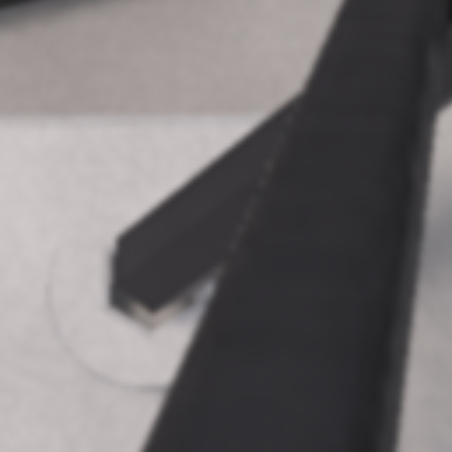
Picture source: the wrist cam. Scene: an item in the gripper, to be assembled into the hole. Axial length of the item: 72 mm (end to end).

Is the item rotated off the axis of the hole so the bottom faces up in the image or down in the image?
down
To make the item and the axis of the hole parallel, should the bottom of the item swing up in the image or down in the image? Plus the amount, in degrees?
up, 17°
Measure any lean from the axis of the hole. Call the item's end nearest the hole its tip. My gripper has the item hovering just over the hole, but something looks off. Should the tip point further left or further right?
Further right.
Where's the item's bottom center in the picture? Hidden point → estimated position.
[150, 269]
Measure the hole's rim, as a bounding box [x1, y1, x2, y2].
[109, 227, 200, 328]
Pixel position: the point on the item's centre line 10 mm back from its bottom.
[221, 215]
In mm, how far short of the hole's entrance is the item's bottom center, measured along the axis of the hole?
Can't tell exactly from nearly end-on: probably 0 to 12 mm. A side view would help.
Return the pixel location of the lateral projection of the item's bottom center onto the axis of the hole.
[162, 269]
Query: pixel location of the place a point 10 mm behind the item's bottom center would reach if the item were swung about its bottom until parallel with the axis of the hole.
[160, 257]
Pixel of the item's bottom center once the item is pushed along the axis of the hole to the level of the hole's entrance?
[143, 277]
